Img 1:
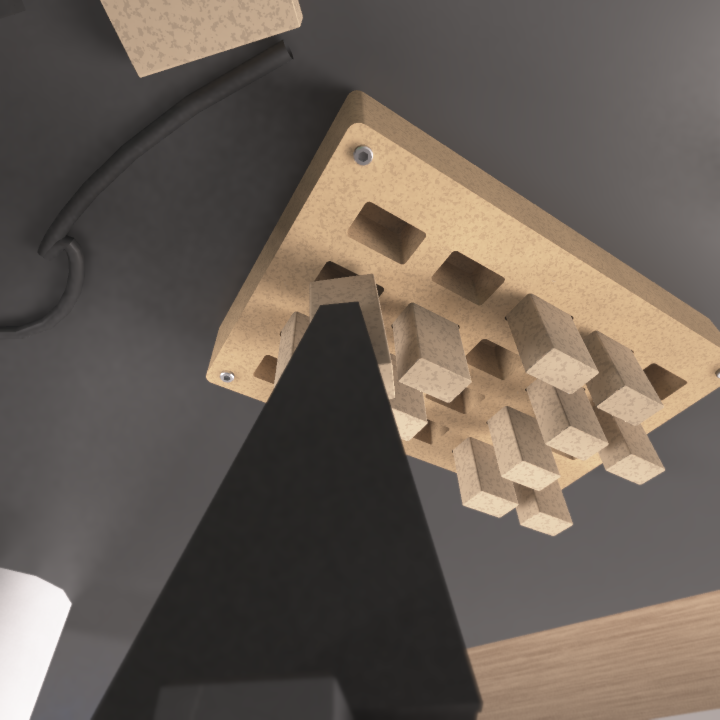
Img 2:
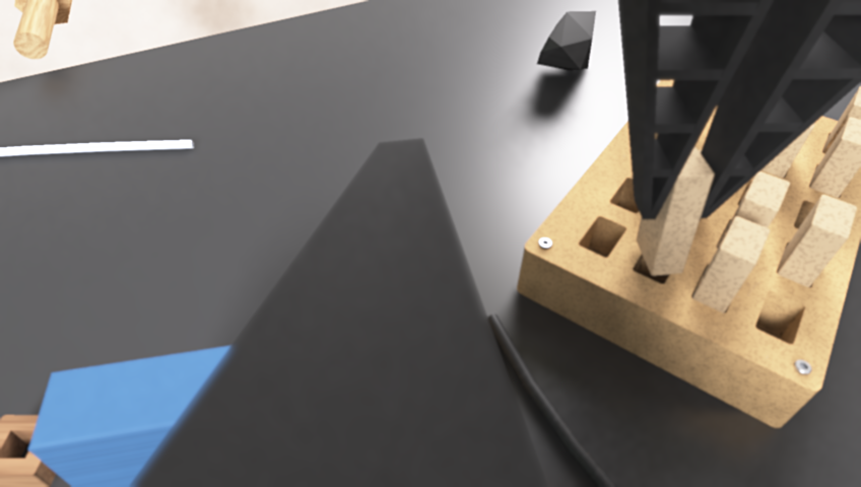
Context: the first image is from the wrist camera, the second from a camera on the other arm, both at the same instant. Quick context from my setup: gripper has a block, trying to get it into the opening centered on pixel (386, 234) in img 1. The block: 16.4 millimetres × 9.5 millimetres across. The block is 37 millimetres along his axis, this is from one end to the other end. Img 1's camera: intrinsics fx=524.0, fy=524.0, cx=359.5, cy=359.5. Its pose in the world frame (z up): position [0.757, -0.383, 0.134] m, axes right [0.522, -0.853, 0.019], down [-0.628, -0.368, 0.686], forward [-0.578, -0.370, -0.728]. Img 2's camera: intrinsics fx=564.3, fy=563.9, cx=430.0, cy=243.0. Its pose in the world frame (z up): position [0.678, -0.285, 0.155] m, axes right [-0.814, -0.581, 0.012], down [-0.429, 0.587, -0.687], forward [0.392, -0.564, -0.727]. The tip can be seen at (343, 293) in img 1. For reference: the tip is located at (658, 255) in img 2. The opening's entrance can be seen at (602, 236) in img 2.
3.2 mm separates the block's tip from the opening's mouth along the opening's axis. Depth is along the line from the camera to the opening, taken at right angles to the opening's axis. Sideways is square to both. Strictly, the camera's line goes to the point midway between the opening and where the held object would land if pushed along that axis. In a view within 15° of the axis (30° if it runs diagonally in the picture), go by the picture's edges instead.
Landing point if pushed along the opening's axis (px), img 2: (655, 262)

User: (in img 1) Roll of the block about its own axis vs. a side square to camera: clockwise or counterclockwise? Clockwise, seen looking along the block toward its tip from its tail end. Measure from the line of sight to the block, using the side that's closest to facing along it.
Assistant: Counterclockwise

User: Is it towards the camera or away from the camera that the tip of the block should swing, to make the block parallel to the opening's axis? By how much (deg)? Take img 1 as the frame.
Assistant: Towards, 5 degrees

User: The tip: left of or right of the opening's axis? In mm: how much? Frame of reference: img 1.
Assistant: Left, 11.2 mm

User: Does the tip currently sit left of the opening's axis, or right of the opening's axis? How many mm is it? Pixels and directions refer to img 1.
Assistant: Left, 11.2 mm
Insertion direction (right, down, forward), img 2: [-0.01, 0.69, 0.73]
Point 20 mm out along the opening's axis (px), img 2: (618, 190)
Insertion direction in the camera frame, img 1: [-0.02, -0.69, 0.73]
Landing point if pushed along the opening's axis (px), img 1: (344, 286)
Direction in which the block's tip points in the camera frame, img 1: [-0.08, -0.61, 0.79]
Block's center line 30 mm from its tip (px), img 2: (679, 178)

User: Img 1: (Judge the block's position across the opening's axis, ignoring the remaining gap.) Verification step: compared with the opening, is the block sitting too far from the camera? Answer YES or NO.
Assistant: YES

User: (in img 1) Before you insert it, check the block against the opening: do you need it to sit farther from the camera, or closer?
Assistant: Closer

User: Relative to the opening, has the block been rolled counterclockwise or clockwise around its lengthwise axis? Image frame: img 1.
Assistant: Counterclockwise

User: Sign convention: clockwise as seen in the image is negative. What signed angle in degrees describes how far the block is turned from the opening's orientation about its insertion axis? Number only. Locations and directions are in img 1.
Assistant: 38

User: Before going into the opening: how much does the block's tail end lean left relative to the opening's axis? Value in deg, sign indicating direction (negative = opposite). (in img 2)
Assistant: +6

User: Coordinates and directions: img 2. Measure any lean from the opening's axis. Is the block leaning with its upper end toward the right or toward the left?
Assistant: Its upper end is leaning toward the left.
